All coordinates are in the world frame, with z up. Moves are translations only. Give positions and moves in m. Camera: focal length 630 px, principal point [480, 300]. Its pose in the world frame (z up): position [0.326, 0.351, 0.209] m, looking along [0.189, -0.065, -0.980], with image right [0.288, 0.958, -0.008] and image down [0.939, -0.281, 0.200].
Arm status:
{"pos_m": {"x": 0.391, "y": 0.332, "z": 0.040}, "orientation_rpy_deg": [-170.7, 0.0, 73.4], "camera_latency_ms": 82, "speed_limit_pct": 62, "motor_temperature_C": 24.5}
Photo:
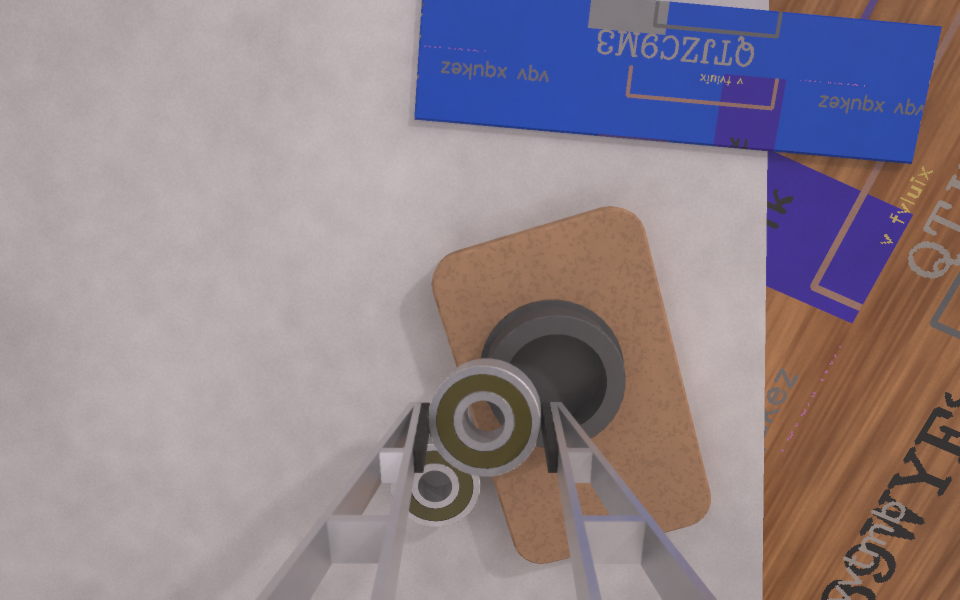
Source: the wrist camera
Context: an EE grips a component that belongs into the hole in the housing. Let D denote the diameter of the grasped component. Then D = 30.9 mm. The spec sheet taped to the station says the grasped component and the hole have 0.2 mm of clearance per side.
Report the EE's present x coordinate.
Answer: 0.391 m

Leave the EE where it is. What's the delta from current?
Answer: {"x": 0.000, "y": 0.000, "z": 0.000}
